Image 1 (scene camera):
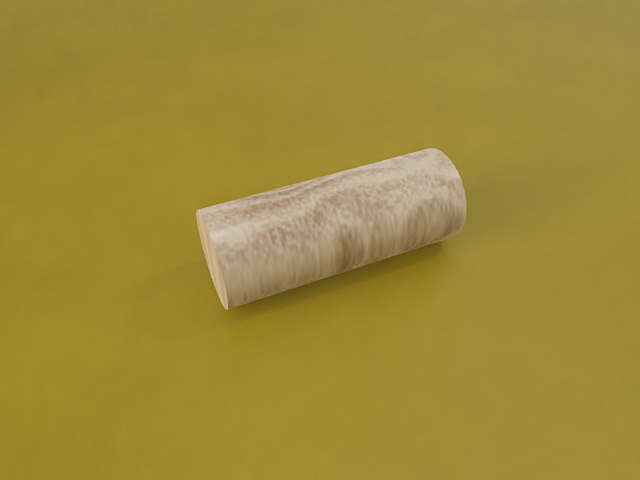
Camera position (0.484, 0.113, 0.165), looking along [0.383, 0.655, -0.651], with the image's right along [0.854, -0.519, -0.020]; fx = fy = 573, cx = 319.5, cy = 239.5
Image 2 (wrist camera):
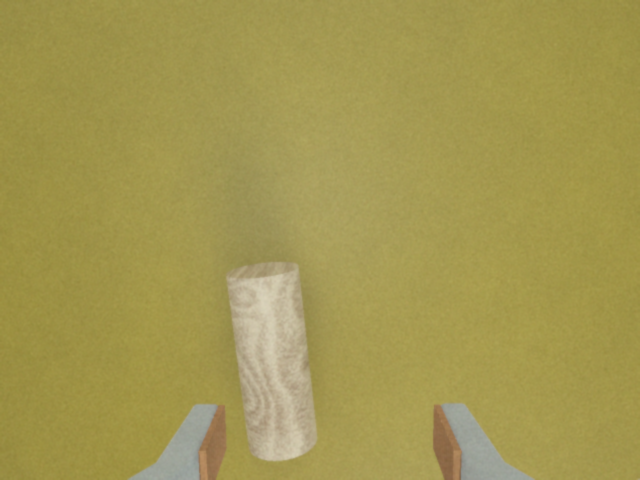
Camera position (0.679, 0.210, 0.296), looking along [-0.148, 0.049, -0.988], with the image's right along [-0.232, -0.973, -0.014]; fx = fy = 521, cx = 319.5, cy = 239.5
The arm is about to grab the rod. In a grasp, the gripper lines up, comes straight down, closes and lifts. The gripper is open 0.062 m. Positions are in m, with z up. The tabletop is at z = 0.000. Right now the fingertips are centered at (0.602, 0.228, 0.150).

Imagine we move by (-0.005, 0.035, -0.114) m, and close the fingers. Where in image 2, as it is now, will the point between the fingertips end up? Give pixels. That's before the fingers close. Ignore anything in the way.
(265, 337)

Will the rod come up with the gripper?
No

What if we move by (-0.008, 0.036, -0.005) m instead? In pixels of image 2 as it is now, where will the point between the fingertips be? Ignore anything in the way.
(222, 465)

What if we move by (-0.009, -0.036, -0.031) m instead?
(434, 384)

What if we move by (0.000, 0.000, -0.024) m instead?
(329, 391)

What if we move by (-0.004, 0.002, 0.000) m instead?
(325, 438)
